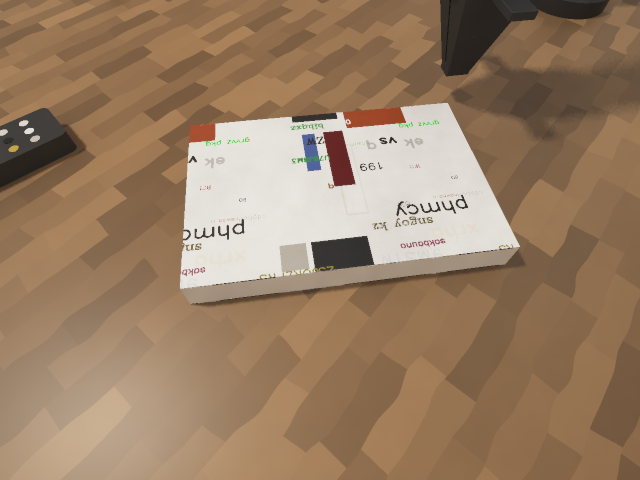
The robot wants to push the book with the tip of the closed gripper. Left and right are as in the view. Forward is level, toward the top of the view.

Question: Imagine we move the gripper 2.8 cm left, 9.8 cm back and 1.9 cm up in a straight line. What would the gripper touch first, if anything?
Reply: Nothing
